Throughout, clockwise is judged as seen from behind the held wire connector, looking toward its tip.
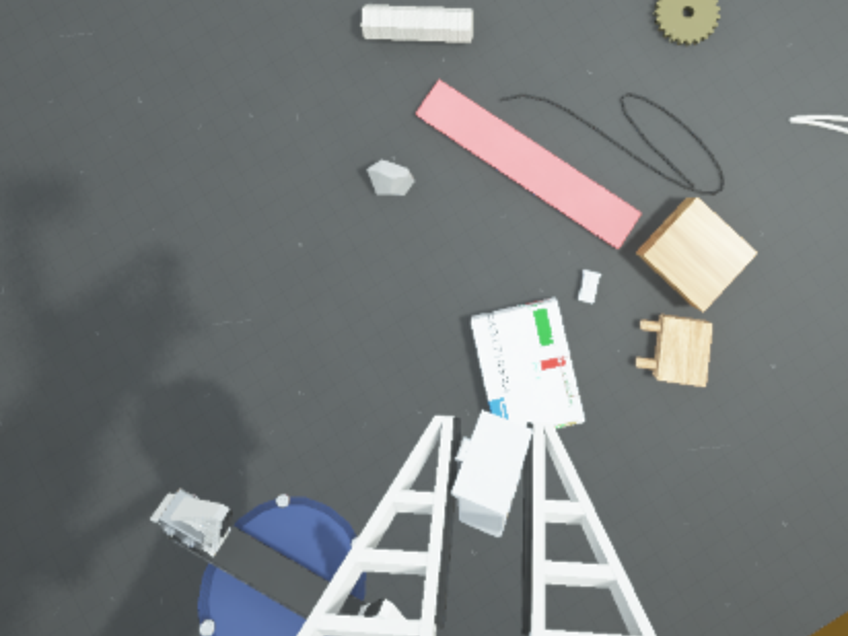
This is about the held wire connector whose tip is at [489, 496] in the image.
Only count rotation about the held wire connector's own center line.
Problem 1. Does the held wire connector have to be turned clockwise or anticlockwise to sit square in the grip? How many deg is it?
17.1° anticlockwise

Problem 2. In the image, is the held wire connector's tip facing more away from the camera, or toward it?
away
